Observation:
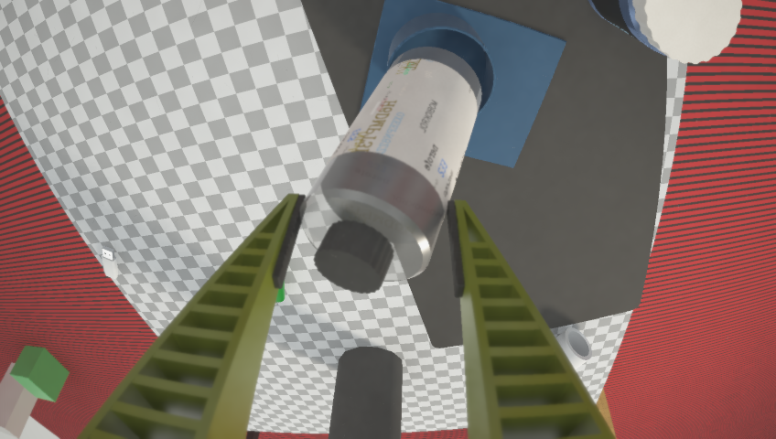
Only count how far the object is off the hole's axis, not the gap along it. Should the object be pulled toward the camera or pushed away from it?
pushed

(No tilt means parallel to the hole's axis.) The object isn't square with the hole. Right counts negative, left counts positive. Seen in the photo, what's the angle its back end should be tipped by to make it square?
-19°

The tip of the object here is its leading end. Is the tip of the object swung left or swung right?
It's swung right.

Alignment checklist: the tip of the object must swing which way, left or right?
left

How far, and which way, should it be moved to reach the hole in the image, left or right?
4 mm right

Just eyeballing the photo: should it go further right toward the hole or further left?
It should go further right.

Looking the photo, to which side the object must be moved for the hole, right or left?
Right

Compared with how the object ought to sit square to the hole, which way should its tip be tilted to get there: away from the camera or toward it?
Away from the camera

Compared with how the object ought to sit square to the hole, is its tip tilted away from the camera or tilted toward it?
Toward it
